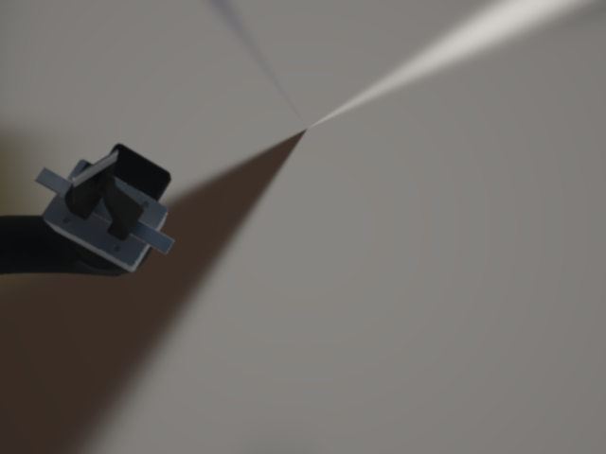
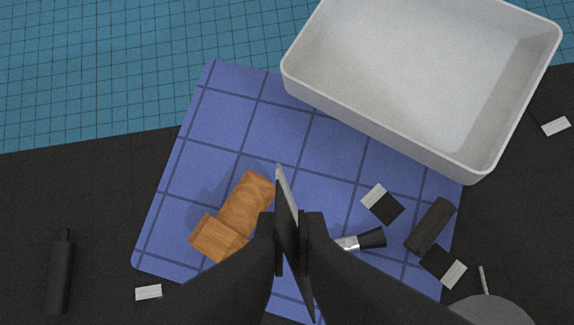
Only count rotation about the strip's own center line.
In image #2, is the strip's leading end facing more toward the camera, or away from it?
away
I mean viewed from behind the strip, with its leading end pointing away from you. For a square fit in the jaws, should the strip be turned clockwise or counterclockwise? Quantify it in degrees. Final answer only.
clockwise, 19°
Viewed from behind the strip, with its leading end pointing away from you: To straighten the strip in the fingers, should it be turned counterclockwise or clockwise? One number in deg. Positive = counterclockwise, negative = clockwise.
-19
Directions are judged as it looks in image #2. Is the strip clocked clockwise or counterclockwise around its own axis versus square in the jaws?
counterclockwise
